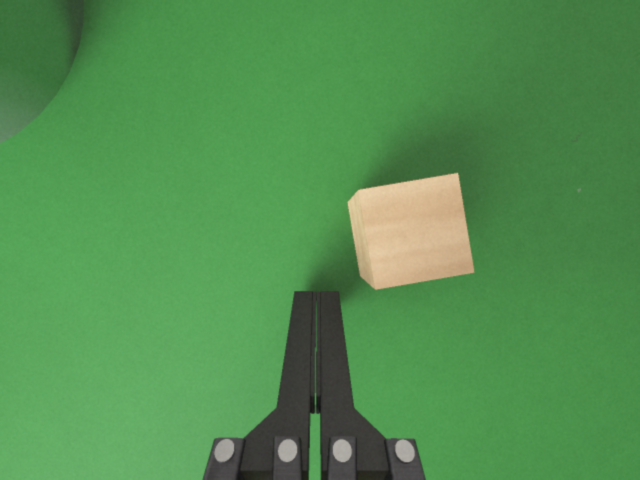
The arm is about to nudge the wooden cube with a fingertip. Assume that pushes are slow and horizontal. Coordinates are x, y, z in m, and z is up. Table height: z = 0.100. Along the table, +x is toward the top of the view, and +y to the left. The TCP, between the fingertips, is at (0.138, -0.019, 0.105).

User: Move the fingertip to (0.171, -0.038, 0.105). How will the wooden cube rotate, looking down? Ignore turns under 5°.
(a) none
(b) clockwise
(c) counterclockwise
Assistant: b

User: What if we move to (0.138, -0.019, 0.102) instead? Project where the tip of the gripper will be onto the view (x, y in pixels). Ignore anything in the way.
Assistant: (316, 299)
